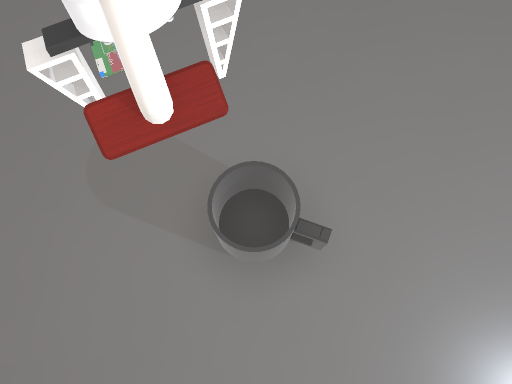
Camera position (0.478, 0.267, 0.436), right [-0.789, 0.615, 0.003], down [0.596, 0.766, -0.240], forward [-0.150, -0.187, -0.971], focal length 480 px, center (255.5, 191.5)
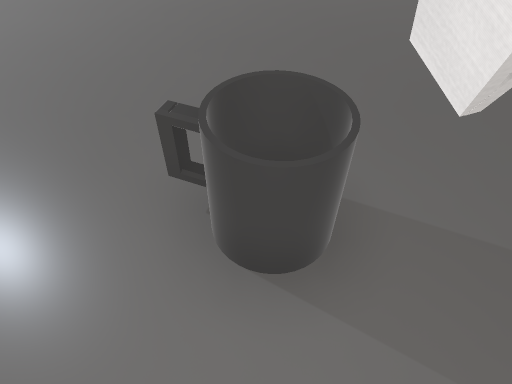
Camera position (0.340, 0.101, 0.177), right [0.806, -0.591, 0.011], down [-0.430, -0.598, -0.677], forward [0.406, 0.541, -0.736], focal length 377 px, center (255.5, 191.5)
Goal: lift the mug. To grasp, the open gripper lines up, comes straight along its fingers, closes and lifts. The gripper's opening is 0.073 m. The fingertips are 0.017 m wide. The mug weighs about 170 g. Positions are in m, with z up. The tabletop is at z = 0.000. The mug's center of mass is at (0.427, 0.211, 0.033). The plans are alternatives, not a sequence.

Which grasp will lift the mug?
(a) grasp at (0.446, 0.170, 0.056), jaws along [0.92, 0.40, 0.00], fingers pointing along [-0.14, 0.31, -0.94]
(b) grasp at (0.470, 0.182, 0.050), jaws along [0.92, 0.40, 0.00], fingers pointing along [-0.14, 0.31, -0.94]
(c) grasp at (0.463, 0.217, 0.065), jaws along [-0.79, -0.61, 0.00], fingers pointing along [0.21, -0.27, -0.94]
(c)

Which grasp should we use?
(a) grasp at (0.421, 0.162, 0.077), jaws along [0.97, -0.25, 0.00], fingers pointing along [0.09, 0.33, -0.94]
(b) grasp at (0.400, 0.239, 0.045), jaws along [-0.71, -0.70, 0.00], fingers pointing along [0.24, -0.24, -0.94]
(b)

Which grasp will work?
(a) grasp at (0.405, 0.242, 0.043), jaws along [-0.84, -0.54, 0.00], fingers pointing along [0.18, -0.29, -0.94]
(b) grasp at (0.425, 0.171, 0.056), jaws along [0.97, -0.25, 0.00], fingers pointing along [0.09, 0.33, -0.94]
(a)

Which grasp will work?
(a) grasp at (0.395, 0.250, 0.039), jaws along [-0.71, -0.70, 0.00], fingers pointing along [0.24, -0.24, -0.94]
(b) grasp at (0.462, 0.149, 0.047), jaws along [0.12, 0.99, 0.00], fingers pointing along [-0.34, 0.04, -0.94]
(a)

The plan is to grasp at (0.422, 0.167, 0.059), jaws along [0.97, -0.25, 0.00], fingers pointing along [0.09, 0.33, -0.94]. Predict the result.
It slips out as the fingers close.

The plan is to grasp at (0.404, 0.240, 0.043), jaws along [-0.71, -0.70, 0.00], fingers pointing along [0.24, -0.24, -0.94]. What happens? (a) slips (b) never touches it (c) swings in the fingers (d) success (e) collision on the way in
d

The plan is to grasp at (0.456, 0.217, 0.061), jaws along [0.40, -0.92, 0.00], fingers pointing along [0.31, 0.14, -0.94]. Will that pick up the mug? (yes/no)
yes
